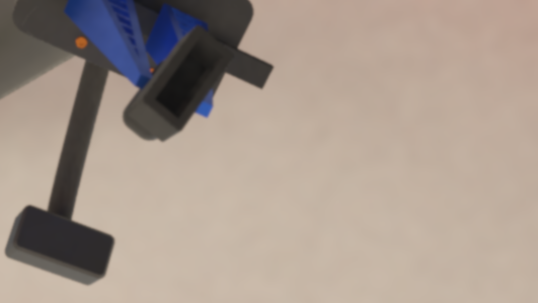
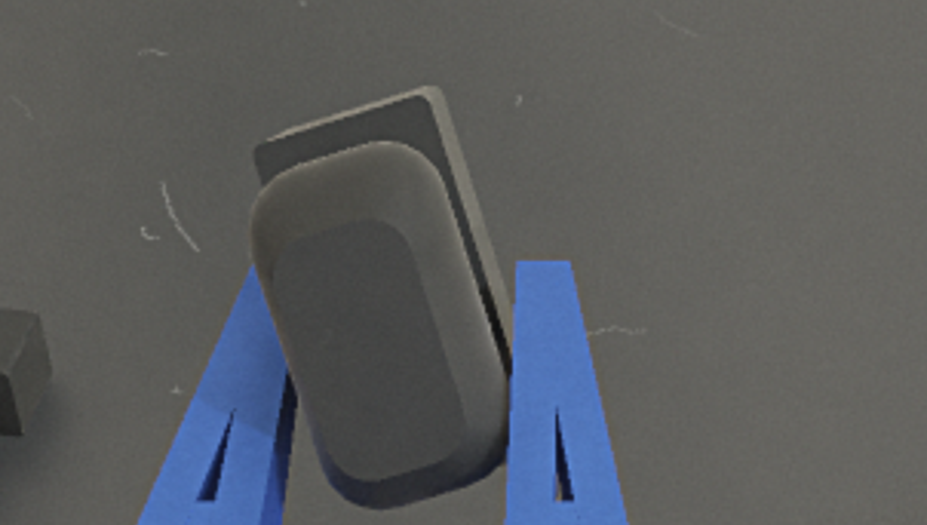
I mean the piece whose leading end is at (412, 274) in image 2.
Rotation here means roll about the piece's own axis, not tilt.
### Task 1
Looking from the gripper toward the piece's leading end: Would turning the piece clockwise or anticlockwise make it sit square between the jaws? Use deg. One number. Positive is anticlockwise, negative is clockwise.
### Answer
-17
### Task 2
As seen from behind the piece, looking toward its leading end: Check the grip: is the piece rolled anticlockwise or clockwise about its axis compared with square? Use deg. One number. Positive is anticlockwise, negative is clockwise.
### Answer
17
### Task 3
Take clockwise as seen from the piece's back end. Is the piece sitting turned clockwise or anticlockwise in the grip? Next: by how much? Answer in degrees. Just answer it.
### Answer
17 degrees anticlockwise
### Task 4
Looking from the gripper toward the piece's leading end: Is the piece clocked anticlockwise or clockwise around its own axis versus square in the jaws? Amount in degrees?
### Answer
17 degrees anticlockwise
